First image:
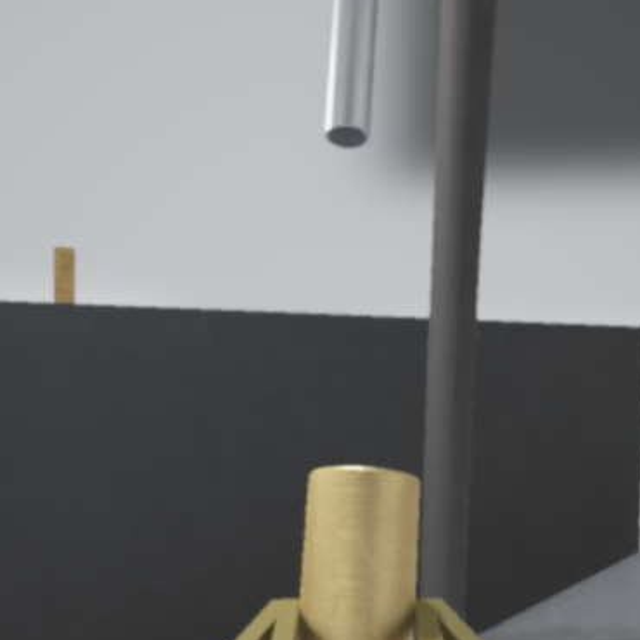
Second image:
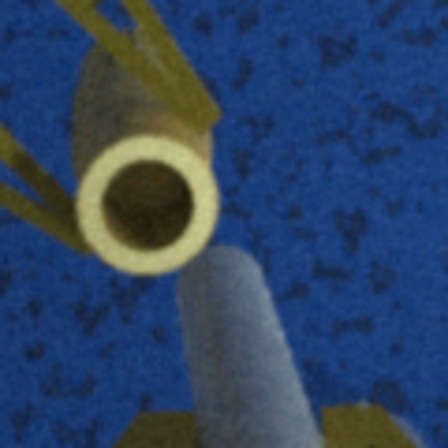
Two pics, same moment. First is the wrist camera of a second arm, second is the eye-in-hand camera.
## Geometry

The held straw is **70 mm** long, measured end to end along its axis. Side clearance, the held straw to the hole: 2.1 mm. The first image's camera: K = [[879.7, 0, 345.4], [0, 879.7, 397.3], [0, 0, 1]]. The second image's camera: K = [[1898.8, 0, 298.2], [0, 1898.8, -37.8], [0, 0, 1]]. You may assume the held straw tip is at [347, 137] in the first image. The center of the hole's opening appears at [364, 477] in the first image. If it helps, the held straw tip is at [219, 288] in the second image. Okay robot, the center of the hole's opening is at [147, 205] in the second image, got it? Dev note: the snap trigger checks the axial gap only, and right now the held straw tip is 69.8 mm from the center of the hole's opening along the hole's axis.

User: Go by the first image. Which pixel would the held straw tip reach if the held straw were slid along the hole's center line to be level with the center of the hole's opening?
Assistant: [323, 475]
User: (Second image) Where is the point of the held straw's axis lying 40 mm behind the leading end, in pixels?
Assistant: [248, 401]
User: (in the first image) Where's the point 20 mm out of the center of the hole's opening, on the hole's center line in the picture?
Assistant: [370, 371]
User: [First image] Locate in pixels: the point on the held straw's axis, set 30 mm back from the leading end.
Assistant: [355, 11]
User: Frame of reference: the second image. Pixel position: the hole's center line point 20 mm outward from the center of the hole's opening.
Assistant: [151, 235]
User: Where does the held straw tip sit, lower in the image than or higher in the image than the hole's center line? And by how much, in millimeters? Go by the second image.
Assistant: higher, 4.7 mm
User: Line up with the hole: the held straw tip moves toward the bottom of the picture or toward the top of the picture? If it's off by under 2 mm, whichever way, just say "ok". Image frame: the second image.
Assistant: down
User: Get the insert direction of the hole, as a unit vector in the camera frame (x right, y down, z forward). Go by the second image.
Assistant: [-0.10, -0.07, 0.99]
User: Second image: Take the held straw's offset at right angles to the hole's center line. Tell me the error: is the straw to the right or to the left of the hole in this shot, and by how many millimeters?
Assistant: To the right, 6.0 millimeters
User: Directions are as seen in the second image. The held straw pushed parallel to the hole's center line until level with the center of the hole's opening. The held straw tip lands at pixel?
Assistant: [190, 172]
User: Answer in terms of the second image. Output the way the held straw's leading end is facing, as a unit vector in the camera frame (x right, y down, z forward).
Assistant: [-0.10, -0.07, 0.99]
